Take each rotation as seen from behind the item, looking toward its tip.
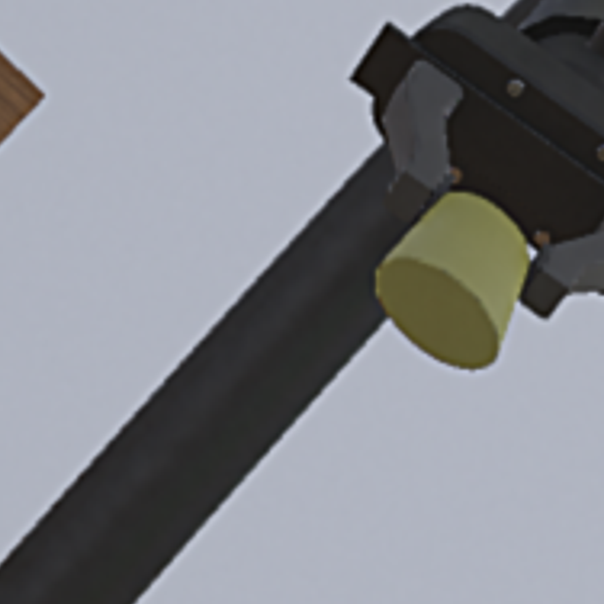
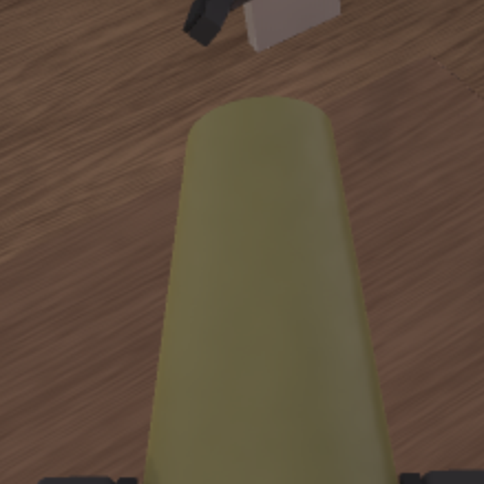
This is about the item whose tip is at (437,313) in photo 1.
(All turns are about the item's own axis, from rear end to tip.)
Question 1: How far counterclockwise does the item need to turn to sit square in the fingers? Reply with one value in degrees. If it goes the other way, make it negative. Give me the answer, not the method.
-6
